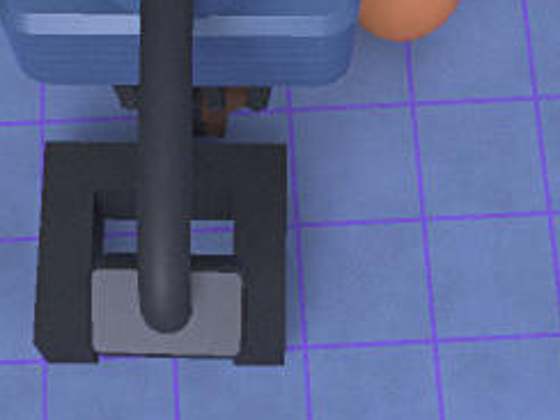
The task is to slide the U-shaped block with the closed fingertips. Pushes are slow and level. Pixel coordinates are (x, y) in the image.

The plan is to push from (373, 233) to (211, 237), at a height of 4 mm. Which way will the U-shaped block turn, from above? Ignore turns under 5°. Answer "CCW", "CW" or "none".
none
